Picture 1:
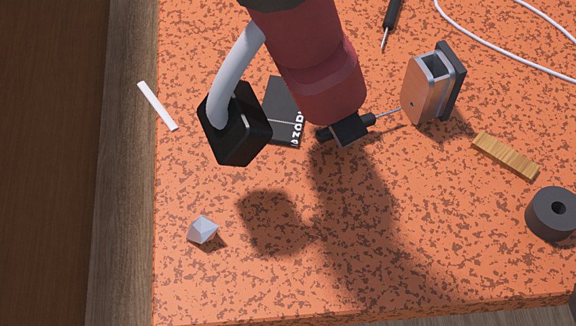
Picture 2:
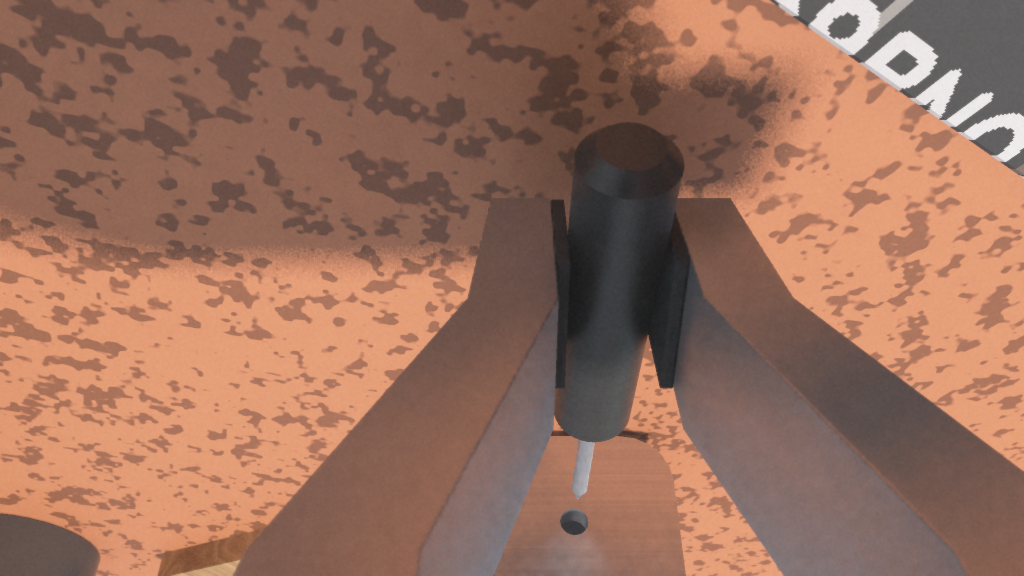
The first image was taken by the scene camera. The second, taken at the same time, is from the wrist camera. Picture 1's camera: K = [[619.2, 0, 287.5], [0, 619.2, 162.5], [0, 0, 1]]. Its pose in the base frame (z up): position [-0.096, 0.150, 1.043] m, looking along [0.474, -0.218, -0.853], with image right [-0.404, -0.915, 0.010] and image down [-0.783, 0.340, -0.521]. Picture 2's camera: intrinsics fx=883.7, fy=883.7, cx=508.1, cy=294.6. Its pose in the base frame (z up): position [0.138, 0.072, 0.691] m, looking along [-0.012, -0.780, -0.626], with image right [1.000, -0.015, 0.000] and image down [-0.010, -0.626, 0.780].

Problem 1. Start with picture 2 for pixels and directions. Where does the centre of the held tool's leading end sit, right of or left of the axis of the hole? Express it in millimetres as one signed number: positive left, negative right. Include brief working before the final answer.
Leading end at (578, 498), hole at (574, 521)
Gap along the axis ≈ 7.8 mm
Pushed straight in, it lands at (575, 517)
Its miss has a component of 0.5 px right
Scale that way ≈ 5.66 px/mm
Offset = 0.5 / 5.66 = 0.1 mm
Answer: -0.1
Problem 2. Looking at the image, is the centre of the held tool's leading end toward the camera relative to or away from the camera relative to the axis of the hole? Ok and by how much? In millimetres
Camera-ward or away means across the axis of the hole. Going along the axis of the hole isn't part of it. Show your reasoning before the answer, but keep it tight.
Picture 2: leading end at (578, 498), hole at (574, 521)
Picture 1: leading end at (403, 107), hole at (411, 104)
Let g be the gap along the axis, d the offset away from picture 2's camera, and s the offset to the right in picture 2
s ≈ 0.1 mm
In picture 2 it looks 4.0 mm out along the axis: 0.42 g + 0.91 d = 4.0
In picture 1 it looks 7.4 mm out along the axis: 0.91 g + 0.39 d + 0.15 s = 7.4
Solving: g = 7.8 mm, d = 0.8 mm
Answer: 0.8 mm away
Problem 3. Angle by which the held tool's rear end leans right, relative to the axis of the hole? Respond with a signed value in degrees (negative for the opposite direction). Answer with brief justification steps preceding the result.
Leading end at (578, 498)
50 mm back along its center line: (604, 322)
If it were straight, that would be at (602, 322)
The difference has a component of 2.0 px right
At about 7.93 px/mm, that's 2.0 / 7.93 = 0.3 mm
Its rear end leans asin(0.3 / 50) = 0° that way
Answer: 0
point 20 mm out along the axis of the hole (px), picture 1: (390, 112)
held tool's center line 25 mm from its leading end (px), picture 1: (376, 116)
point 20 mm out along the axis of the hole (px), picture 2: (581, 468)
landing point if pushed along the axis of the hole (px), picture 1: (411, 105)
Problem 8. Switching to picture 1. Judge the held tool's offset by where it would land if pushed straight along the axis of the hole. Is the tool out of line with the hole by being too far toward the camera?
No
